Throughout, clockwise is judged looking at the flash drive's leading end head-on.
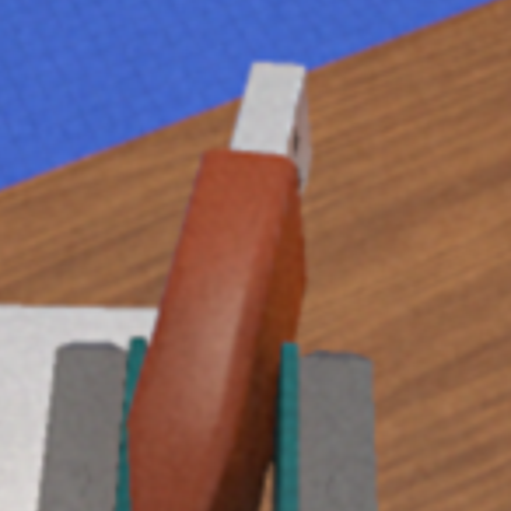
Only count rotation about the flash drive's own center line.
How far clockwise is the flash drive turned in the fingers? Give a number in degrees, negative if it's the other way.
7
